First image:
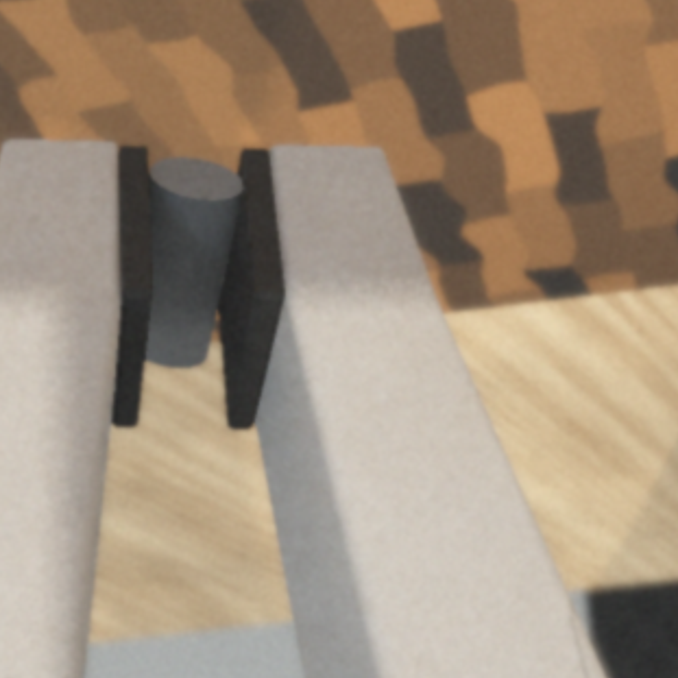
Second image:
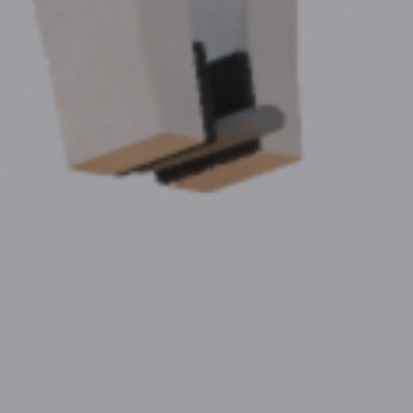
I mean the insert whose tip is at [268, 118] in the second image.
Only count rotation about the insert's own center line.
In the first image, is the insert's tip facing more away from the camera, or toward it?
Away

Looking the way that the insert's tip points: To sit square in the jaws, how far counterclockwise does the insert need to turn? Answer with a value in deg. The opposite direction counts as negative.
12
